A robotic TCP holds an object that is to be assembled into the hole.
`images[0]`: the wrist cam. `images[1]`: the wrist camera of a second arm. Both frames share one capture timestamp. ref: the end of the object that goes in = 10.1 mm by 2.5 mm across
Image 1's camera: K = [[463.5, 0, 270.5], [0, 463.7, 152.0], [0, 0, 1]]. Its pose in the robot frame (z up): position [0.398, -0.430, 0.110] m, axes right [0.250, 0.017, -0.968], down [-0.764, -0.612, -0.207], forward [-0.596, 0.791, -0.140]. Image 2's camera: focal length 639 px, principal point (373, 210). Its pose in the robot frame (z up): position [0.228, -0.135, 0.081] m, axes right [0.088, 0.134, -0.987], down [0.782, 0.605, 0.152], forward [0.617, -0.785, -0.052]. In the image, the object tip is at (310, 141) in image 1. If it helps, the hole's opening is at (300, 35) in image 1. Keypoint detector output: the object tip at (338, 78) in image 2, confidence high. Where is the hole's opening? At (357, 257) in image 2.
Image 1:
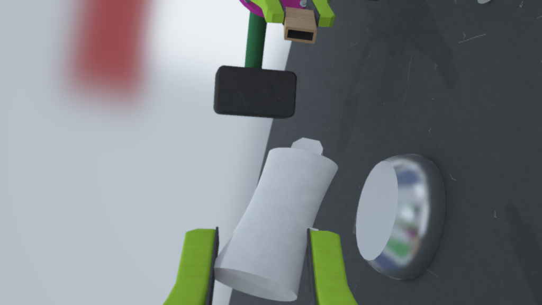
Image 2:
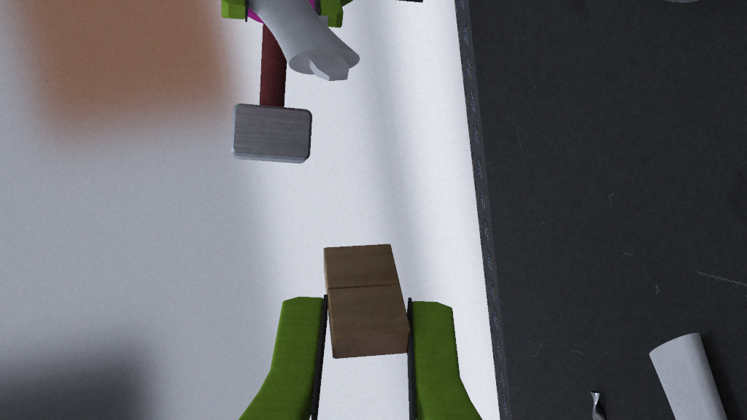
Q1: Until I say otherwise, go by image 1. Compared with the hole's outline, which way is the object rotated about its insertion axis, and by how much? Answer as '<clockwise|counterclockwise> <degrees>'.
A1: counterclockwise 6

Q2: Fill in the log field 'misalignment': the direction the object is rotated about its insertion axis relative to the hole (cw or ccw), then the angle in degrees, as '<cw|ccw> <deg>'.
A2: ccw 6

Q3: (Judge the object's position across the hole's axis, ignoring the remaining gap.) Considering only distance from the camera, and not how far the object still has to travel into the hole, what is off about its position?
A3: It is too far from the camera

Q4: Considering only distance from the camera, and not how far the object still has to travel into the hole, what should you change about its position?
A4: Move it closer to the camera

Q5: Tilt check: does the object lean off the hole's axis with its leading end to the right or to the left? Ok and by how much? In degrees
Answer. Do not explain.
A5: Right, 17 degrees

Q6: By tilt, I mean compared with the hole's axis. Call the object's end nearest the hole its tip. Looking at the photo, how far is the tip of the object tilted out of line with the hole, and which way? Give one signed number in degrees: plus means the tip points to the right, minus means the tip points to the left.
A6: 17°
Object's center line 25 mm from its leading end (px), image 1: (290, 190)
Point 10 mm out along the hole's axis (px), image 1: (301, 44)
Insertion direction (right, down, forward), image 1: [0.01, -0.61, 0.79]
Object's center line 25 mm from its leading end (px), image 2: (309, 40)
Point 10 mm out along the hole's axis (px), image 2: (352, 227)
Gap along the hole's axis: 69.7 mm
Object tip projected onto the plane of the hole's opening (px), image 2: (368, 230)
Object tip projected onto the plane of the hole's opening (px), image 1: (302, 50)

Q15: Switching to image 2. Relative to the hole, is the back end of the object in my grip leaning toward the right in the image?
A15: No

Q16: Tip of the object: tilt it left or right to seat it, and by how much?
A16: Left by 16°

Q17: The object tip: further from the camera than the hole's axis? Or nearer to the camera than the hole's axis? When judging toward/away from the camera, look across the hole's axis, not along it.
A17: Nearer
